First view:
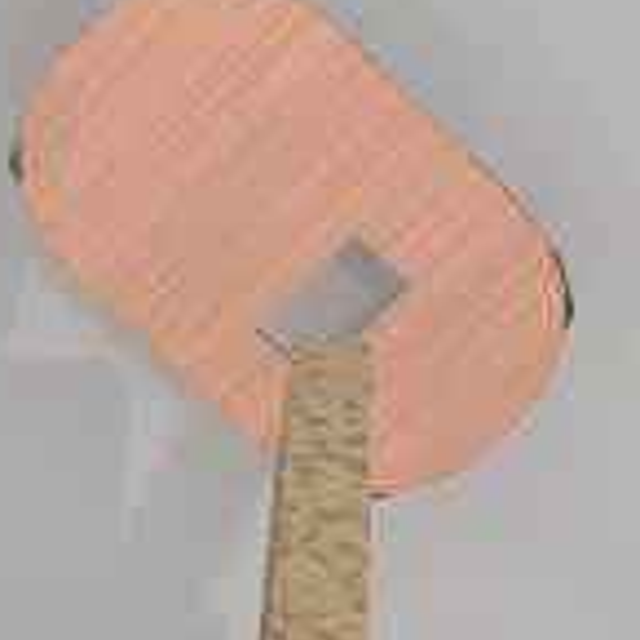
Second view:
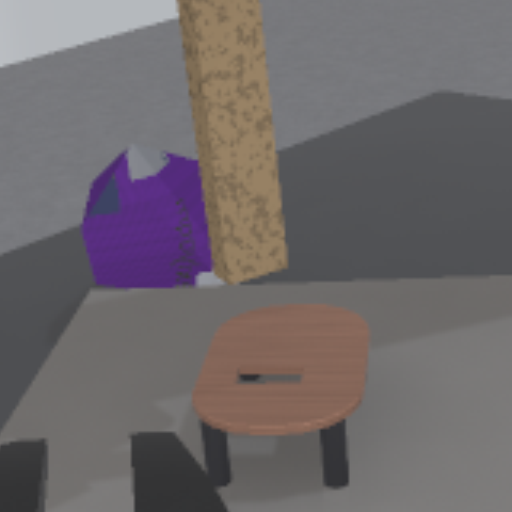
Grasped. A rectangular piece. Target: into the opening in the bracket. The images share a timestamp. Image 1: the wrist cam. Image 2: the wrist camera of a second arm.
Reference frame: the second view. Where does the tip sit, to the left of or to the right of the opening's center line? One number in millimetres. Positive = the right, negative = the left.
-1.7
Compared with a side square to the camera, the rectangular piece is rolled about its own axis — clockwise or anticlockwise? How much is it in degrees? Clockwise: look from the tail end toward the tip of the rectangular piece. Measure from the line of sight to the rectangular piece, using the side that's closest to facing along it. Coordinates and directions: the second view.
25 deg anticlockwise
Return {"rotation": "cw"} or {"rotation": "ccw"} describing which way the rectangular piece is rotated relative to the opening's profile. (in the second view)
{"rotation": "ccw"}
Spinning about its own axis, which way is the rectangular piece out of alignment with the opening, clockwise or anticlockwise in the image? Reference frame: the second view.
It's out anticlockwise.
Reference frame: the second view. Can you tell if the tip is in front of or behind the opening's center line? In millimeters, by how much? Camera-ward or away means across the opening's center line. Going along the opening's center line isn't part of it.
0.2 mm in front
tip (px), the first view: (323, 407)
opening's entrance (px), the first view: (333, 307)
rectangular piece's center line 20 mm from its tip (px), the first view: (318, 496)
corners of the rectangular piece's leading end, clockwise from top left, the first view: (296, 331), (372, 342), (350, 481), (275, 470)
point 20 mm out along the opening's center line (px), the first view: (333, 379)
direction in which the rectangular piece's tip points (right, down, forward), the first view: [0.00, -0.37, 0.93]
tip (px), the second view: (250, 272)
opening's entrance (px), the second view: (269, 374)
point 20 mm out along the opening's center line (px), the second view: (260, 284)
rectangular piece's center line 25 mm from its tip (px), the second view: (235, 148)
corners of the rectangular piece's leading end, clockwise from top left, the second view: (214, 276), (271, 258), (288, 267), (229, 286)
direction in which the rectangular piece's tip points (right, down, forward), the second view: [0.16, 0.89, 0.42]
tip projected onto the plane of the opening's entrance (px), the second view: (261, 375)
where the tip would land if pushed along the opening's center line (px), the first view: (324, 322)
